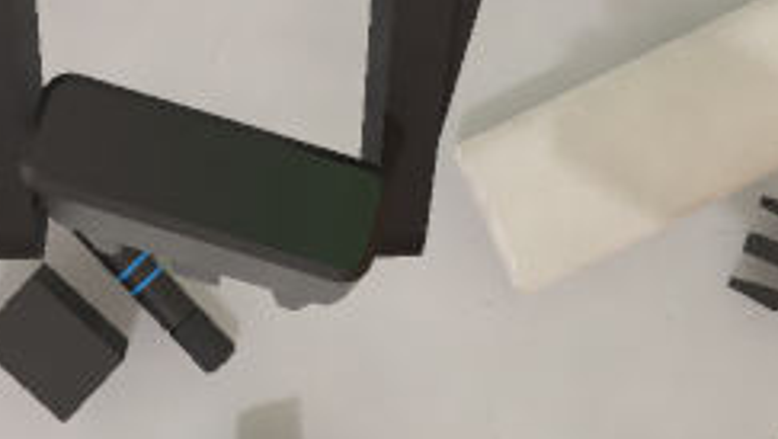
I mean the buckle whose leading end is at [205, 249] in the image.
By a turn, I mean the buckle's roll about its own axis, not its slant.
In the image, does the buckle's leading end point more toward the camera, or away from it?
Away

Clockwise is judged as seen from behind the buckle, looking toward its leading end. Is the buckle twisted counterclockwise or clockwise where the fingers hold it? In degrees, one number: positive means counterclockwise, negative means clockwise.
-18

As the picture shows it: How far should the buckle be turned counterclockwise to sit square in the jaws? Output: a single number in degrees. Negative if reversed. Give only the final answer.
18

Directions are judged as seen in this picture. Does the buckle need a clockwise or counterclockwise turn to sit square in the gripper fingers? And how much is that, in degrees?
Counterclockwise, 18 degrees

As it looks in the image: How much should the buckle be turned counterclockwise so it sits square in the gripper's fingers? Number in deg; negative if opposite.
18
